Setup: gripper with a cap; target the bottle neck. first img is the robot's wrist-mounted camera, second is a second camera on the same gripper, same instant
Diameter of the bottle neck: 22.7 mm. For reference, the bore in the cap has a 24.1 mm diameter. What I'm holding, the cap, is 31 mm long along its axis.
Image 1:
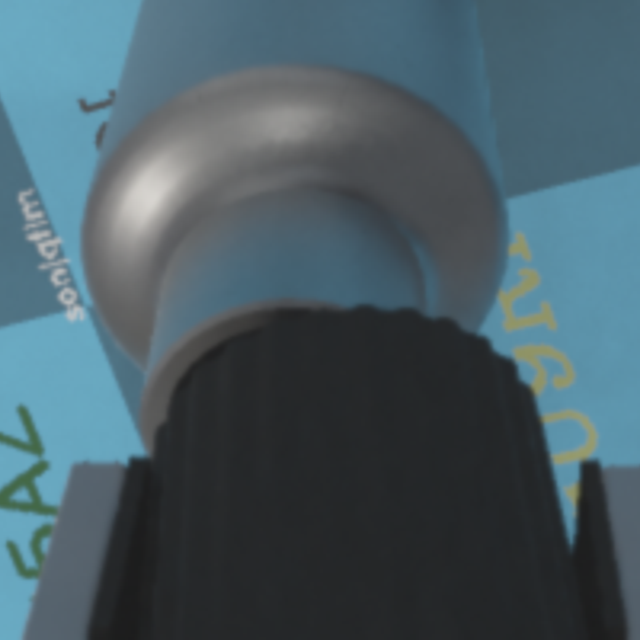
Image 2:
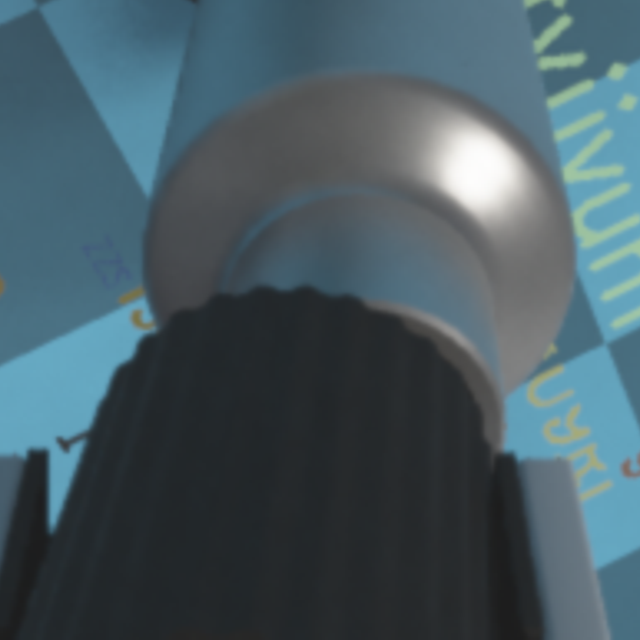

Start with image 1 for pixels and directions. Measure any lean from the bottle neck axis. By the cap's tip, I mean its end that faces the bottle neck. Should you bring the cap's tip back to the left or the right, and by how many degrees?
The right, 3°

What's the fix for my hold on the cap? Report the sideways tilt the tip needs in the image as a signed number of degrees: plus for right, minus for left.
3°

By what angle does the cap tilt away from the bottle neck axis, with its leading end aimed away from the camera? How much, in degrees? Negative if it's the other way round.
-3

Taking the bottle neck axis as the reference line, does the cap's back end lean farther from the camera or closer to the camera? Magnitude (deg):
3° farther

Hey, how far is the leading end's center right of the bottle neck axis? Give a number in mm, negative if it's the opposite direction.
4.8

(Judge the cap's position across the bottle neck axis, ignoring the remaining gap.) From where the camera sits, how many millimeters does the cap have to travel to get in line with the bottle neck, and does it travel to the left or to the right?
4.8 mm, to the left
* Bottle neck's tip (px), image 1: (287, 422)
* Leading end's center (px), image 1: (349, 458)
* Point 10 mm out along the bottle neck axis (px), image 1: (281, 527)
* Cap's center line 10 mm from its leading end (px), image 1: (357, 574)
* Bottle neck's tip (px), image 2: (357, 432)
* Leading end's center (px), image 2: (290, 466)
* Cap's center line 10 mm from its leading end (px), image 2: (275, 568)
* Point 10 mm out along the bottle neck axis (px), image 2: (356, 534)
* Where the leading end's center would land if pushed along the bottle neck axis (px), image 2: (293, 430)
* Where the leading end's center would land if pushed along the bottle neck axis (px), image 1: (350, 421)
